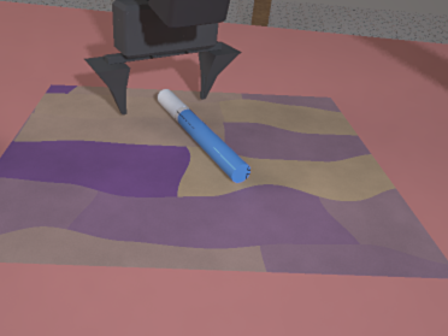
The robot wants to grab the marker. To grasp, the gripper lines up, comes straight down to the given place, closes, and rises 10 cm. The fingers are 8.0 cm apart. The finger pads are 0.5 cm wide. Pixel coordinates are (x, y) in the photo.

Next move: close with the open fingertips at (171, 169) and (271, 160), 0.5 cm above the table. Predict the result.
It's held firmly, and lifts cleanly.
